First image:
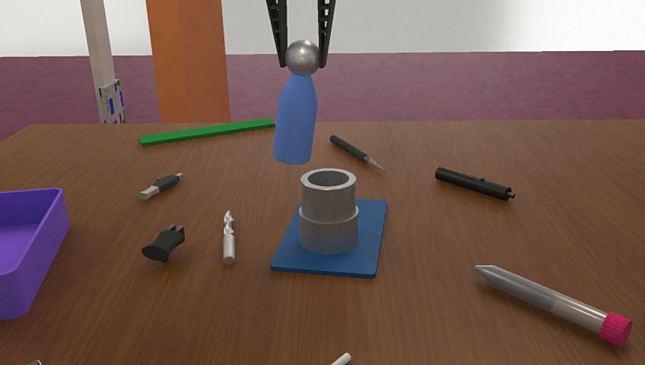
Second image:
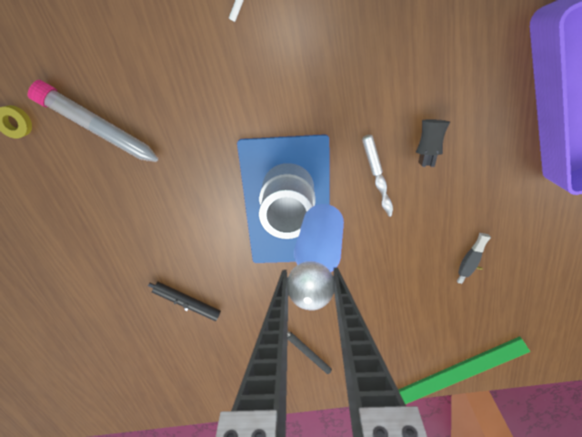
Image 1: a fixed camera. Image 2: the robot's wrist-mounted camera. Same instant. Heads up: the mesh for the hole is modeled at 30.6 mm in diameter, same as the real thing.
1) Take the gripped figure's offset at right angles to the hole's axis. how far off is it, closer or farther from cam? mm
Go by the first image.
farther, 3 mm

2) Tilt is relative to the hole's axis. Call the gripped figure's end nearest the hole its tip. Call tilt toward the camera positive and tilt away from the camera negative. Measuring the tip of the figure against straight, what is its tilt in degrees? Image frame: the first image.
-4°

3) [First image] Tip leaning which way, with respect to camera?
Away from the camera.

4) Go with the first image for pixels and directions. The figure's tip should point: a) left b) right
b

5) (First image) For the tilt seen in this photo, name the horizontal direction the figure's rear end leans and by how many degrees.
Right, 8°

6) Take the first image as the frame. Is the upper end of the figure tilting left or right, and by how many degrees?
Right, 8 degrees

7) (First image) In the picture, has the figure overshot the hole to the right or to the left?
It has overshot to the left.

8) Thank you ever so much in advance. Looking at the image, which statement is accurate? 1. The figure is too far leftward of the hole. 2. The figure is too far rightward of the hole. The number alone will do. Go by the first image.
1
